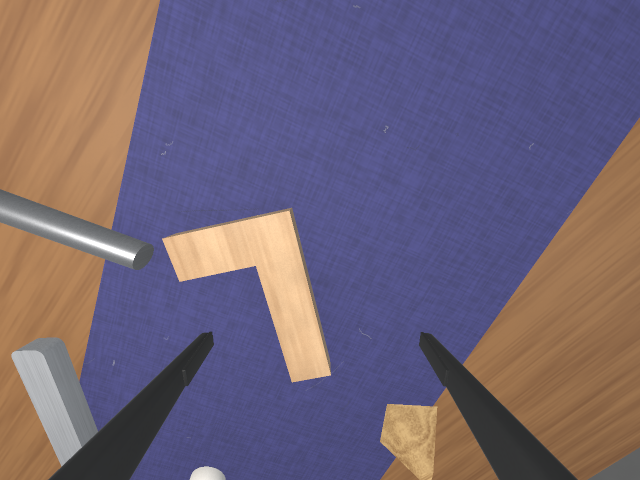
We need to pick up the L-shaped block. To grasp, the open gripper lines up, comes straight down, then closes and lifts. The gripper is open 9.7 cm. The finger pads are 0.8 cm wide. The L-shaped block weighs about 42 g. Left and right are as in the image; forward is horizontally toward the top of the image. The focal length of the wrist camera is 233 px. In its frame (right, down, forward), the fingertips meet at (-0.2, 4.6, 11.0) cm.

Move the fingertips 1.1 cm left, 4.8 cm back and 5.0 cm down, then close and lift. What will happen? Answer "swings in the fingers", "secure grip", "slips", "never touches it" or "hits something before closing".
secure grip

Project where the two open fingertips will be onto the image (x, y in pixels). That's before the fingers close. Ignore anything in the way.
(235, 349) and (368, 349)

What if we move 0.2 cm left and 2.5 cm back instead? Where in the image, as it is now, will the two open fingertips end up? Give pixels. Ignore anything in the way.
(216, 380) and (410, 381)

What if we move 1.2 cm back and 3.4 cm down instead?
(239, 318) and (394, 318)

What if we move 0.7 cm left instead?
(198, 337) and (404, 338)

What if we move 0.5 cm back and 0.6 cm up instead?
(208, 356) and (424, 357)
